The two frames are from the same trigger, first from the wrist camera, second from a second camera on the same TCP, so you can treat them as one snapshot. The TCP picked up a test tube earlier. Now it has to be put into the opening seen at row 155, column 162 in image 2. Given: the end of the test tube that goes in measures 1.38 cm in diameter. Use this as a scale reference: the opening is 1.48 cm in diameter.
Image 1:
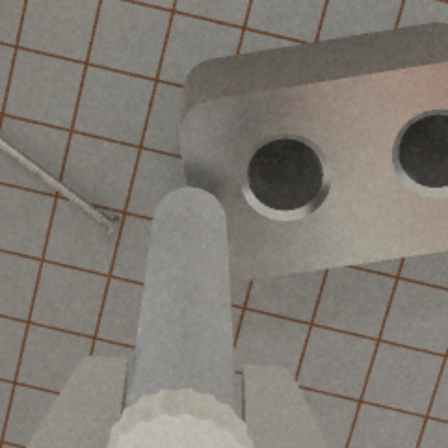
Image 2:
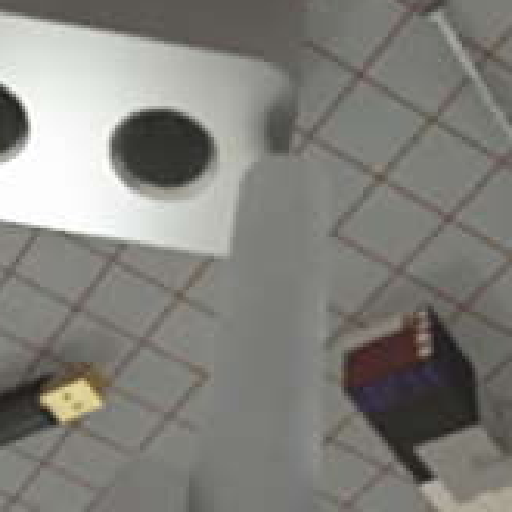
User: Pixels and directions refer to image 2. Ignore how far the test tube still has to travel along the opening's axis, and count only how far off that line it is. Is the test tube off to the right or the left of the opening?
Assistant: It's off to the right.
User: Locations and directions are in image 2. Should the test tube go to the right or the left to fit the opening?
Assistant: It should go to the left.
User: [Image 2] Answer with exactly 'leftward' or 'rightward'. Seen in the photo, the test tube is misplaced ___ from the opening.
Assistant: rightward
